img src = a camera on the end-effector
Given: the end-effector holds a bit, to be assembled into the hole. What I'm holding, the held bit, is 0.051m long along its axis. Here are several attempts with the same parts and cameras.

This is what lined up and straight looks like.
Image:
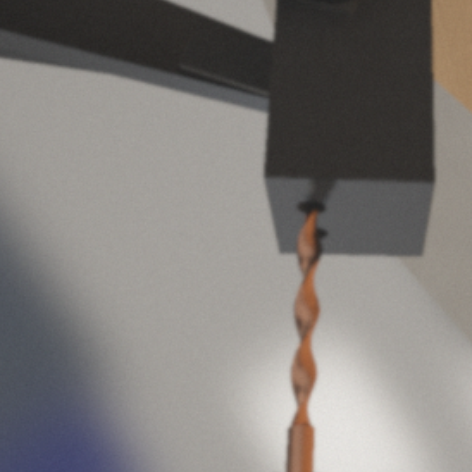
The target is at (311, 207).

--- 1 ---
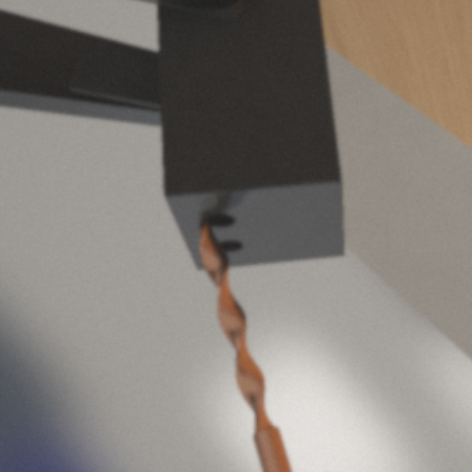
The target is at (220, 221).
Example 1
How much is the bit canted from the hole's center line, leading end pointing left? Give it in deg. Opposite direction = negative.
11.4
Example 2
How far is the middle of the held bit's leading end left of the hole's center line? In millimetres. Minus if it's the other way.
2.0
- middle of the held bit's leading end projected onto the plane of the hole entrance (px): (204, 222)
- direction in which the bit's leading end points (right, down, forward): [-0.35, -0.89, 0.31]
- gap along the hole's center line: 0.3 mm

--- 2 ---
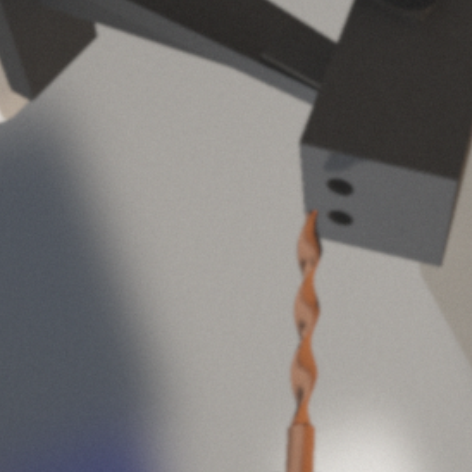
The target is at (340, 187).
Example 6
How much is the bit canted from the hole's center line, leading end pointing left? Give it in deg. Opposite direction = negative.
14.7
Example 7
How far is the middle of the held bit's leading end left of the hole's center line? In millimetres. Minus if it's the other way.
2.4
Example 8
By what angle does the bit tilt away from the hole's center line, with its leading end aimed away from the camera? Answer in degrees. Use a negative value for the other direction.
-3.2
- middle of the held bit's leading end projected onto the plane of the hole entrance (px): (324, 177)
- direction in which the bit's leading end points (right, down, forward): [-0.02, -0.92, 0.38]
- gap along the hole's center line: 6.4 mm

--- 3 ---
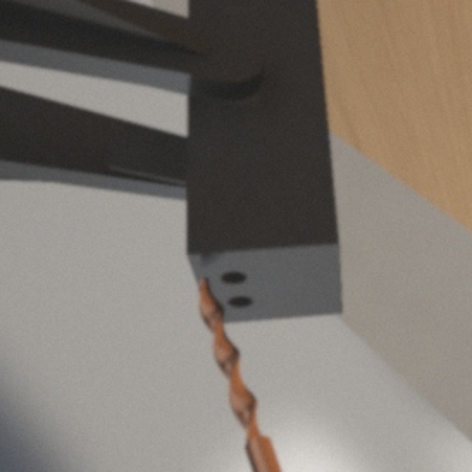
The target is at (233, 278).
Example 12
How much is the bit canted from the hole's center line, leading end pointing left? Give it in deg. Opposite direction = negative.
13.0
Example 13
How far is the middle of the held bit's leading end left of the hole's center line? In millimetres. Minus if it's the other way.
4.2
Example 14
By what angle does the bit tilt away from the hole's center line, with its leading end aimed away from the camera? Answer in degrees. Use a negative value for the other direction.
16.9
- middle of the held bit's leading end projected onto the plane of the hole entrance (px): (203, 267)
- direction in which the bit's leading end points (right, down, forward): [-0.41, -0.68, 0.61]
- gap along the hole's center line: 3.0 mm

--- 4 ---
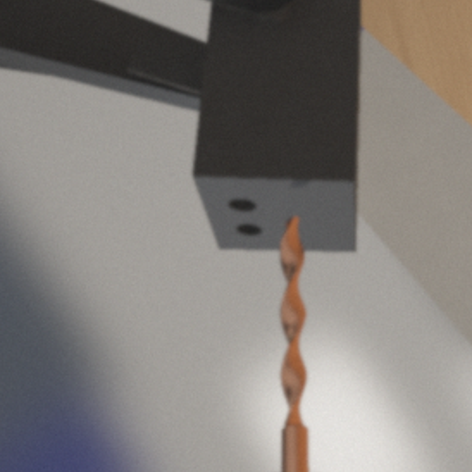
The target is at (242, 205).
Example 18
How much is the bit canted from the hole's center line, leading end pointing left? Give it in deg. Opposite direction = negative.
3.3
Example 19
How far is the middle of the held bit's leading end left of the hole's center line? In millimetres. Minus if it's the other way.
-6.7
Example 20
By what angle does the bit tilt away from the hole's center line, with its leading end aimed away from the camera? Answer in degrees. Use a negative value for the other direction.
3.4
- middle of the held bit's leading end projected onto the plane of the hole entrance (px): (293, 191)
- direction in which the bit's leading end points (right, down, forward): [-0.09, -0.90, 0.42]
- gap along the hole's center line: 4.7 mm

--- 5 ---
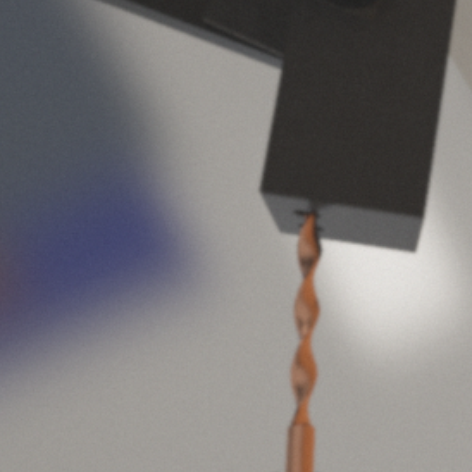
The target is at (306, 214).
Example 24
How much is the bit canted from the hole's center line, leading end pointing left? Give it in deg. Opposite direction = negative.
6.1
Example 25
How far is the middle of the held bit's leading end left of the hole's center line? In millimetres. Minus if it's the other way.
-0.6
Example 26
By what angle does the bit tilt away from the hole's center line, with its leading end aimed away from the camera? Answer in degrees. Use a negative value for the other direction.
14.2
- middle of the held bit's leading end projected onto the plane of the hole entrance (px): (312, 208)
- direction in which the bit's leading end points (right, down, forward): [-0.02, -0.92, 0.38]
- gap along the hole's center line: 0.9 mm

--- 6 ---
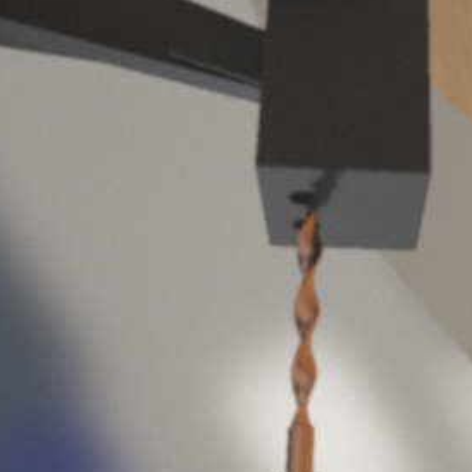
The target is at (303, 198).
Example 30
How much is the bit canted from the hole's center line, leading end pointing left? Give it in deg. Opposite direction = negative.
0.0
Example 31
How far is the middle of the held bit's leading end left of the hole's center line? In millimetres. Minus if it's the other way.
-1.1
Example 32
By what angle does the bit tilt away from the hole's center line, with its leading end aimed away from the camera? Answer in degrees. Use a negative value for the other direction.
0.0
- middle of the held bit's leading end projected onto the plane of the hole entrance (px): (311, 209)
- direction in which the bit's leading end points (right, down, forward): [-0.02, -0.92, 0.38]
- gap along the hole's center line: 0.9 mm

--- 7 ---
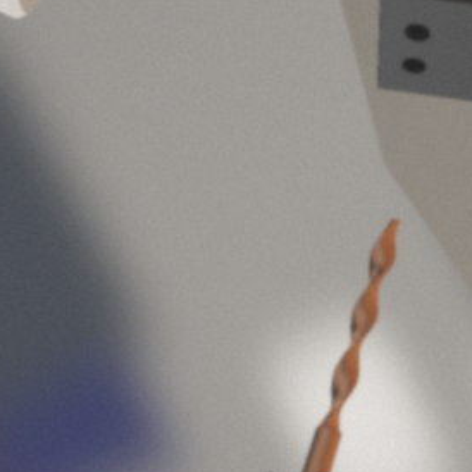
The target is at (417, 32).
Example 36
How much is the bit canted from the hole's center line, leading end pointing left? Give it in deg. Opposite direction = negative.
-8.7
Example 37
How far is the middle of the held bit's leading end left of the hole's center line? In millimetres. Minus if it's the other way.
-0.2
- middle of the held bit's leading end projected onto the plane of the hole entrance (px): (417, 39)
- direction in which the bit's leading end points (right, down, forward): [0.24, -0.90, 0.37]
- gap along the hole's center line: 29.6 mm
